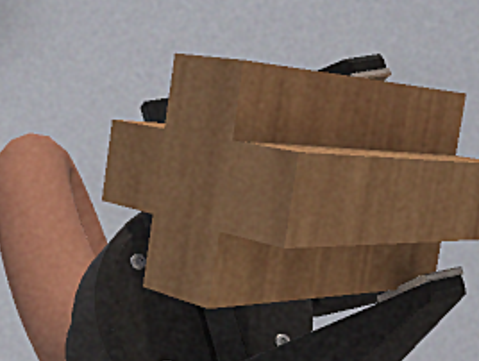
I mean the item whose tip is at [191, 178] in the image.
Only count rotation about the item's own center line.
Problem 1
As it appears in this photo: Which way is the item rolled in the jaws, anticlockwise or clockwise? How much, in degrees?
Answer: clockwise, 31.0 deg
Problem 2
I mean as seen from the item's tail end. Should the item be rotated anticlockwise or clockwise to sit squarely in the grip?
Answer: clockwise
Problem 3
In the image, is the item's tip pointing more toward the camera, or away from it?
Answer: toward
